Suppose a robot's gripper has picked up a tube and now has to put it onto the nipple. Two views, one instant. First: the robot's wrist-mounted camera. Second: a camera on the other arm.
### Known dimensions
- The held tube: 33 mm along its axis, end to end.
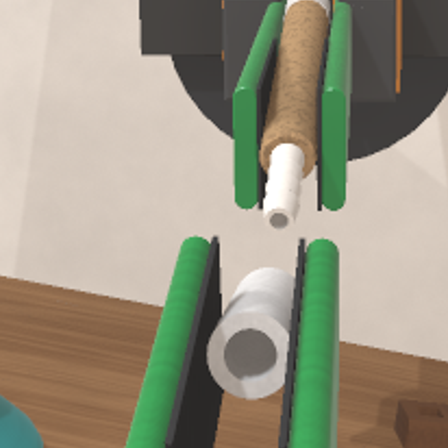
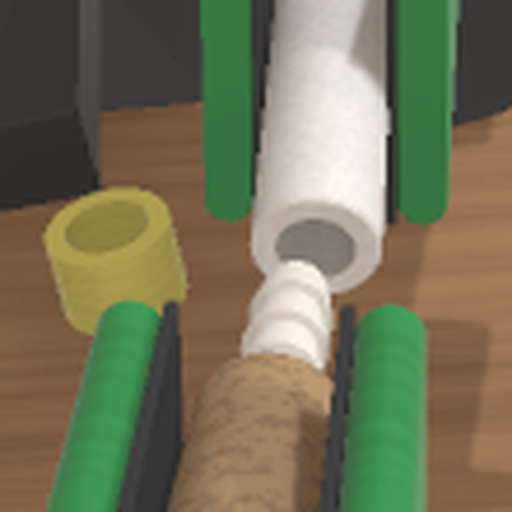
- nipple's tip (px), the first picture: (279, 221)
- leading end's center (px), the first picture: (269, 303)
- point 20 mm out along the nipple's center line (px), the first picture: (269, 288)
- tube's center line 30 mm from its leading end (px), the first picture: (252, 349)
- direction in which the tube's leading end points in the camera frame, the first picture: [0.07, 0.00, 1.00]
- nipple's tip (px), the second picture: (295, 291)
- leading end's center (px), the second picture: (315, 249)
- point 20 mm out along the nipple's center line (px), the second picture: (314, 199)
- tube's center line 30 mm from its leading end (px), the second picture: (333, 19)
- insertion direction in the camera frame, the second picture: [-0.06, 0.26, -0.96]
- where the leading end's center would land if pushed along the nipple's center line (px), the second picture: (299, 337)
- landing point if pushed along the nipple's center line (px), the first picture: (278, 240)
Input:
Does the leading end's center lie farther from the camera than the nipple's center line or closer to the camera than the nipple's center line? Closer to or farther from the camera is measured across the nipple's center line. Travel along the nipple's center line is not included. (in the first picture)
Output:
farther
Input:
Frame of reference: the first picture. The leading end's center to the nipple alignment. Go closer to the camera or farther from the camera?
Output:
closer
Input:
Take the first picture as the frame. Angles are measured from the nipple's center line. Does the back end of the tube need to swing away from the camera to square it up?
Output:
Yes
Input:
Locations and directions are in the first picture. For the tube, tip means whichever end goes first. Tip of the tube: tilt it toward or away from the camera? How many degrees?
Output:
Toward, 22°
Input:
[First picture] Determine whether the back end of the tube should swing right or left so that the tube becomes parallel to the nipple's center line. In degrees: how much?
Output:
right, 3 deg
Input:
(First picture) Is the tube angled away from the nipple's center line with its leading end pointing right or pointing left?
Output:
right
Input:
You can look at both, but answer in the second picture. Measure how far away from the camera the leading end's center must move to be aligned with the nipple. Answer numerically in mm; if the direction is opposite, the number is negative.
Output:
-3.5
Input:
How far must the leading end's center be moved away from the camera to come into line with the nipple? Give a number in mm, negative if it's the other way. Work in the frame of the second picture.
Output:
-3.5
